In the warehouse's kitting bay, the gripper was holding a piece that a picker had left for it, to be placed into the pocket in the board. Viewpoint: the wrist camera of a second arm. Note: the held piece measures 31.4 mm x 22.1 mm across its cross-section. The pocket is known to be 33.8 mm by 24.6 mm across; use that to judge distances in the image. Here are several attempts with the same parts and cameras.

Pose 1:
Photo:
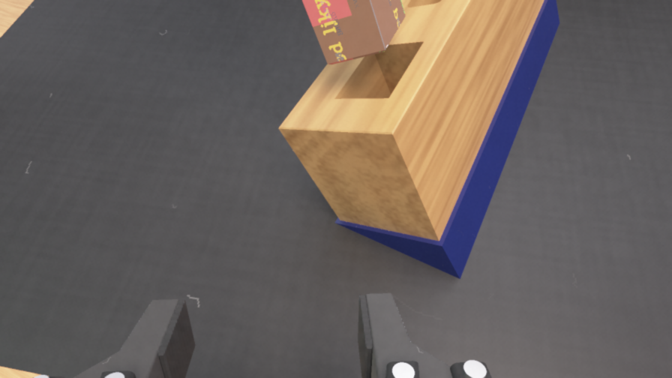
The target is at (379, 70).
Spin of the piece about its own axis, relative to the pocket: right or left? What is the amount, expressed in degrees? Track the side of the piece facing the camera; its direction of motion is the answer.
Right, 13.9°
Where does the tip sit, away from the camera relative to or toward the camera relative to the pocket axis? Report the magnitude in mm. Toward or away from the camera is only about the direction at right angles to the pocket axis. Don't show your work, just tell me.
0 mm
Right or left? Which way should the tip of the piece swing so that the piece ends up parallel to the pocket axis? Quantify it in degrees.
Right, 3.7°
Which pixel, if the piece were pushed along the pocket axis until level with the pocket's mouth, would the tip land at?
(380, 70)
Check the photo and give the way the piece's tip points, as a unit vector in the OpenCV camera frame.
[0.36, 0.76, 0.54]

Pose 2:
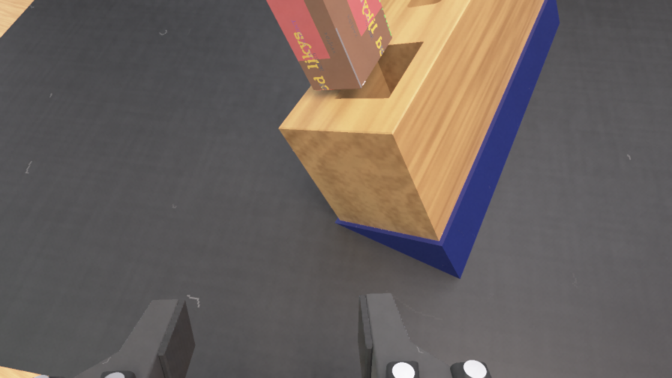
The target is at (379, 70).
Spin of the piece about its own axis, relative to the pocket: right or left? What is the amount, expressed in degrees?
Right, 2.4°
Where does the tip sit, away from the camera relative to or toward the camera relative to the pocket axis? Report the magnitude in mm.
Away, 6 mm
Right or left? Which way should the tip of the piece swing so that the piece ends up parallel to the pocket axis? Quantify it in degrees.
Right, 1.2°
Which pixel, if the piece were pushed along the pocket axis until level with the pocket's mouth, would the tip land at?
(357, 72)
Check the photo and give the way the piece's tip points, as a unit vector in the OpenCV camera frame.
[0.38, 0.64, 0.67]

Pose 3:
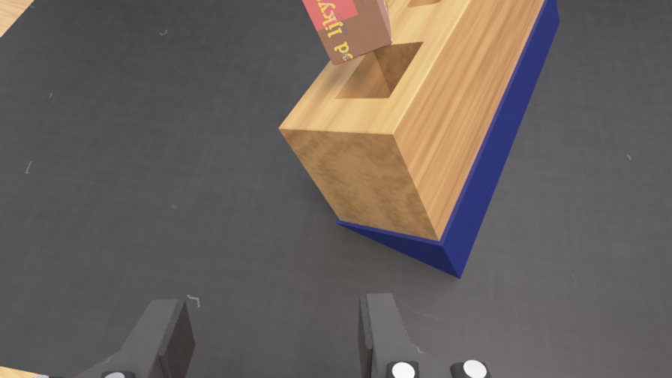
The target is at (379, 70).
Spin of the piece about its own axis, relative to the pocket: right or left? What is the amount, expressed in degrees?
Right, 28.6°
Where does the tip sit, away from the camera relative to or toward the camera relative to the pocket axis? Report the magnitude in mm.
Away, 4 mm
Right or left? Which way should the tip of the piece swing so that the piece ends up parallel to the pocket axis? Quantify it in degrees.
Right, 0.5°
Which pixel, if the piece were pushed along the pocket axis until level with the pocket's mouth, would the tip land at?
(375, 66)
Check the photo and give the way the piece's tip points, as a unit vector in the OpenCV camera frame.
[0.40, 0.66, 0.64]

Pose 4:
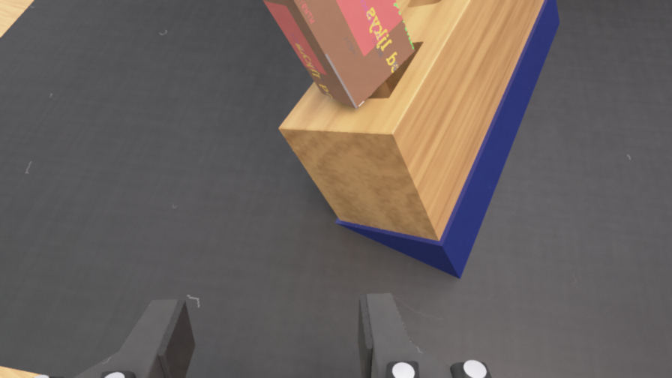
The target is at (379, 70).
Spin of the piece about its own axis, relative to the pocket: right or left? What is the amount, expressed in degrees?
Left, 21.6°
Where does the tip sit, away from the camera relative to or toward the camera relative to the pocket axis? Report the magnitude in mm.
Toward, 5 mm
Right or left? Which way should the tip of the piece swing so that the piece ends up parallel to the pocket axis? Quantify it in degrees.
Left, 2.8°
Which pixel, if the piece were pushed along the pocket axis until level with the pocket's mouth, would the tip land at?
(370, 82)
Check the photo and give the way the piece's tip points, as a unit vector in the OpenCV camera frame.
[0.44, 0.57, 0.70]

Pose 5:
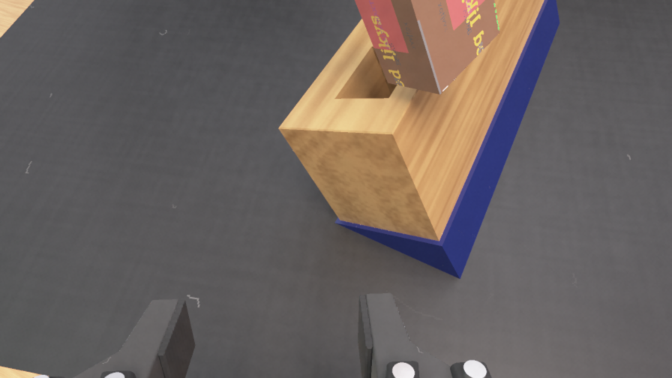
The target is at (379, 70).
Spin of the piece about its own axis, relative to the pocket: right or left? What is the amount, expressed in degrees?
Left, 16.8°
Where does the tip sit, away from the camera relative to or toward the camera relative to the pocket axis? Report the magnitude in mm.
Toward, 23 mm
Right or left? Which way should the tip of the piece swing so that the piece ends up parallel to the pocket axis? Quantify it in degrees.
Right, 0.1°
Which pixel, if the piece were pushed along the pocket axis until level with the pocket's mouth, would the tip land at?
(447, 78)
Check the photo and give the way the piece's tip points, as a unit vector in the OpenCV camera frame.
[0.40, 0.64, 0.65]

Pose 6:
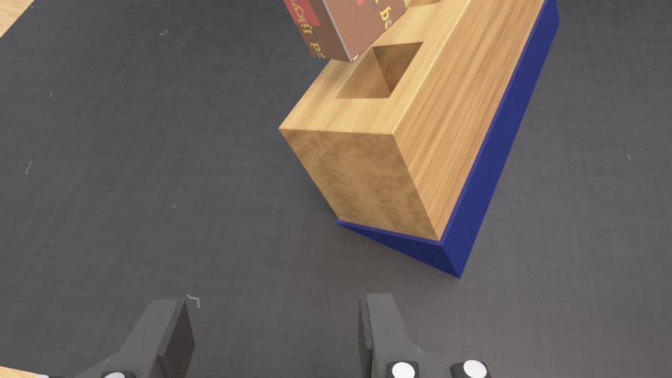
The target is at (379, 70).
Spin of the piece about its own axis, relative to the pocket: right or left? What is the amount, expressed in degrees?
Left, 15.8°
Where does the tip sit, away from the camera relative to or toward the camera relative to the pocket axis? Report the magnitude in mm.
Away, 1 mm
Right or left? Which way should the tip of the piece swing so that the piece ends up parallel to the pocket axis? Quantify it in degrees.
0.0°
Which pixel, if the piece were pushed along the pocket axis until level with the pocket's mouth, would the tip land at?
(374, 70)
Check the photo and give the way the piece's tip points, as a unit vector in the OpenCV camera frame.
[0.40, 0.64, 0.65]

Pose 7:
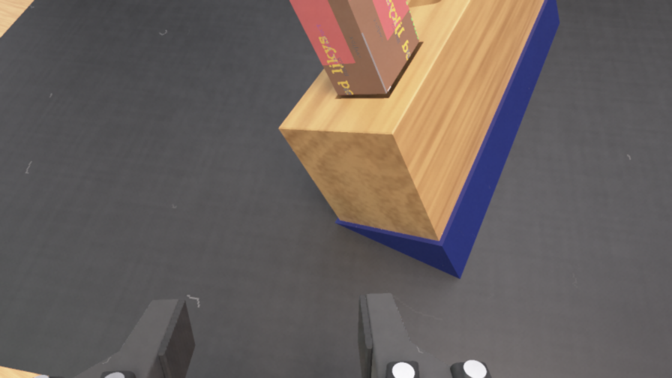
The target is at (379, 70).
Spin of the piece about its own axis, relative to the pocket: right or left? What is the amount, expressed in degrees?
0.0°
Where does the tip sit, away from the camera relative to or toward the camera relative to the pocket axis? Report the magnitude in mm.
0 mm
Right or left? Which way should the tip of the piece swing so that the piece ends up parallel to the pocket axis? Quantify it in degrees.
0.0°
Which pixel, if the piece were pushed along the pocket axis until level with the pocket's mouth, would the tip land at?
(379, 70)
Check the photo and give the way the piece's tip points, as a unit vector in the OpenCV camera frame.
[0.40, 0.64, 0.65]

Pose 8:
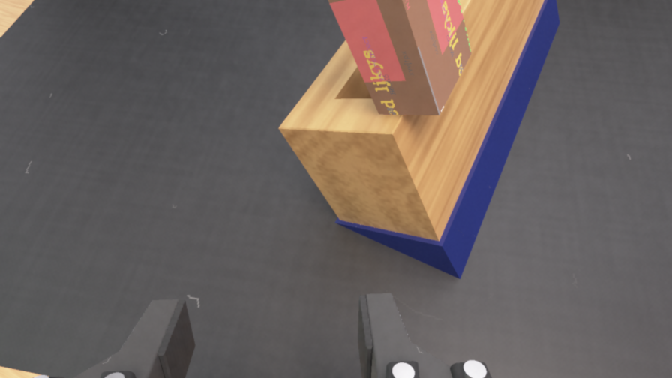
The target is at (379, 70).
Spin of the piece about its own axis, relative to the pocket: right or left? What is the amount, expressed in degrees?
0.0°
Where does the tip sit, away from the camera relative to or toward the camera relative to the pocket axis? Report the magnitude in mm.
Toward, 23 mm
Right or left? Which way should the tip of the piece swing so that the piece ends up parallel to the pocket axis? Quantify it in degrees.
0.0°
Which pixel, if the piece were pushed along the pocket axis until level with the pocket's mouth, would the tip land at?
(426, 86)
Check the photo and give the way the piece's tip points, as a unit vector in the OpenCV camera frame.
[0.40, 0.64, 0.65]
